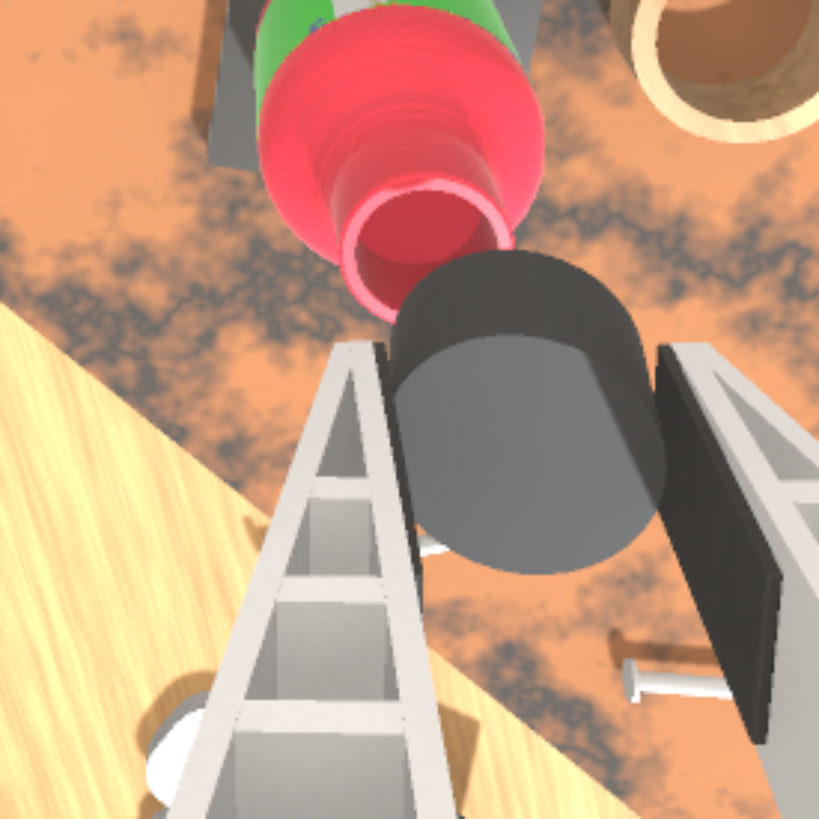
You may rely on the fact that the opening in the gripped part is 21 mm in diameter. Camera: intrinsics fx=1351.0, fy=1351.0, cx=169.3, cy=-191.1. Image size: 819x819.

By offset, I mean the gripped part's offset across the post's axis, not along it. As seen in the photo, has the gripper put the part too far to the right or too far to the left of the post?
It has put it too far to the right.

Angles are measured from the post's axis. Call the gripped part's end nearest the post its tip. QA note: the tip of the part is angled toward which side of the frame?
Right

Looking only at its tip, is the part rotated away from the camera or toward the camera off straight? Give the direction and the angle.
Away from the camera, 3°
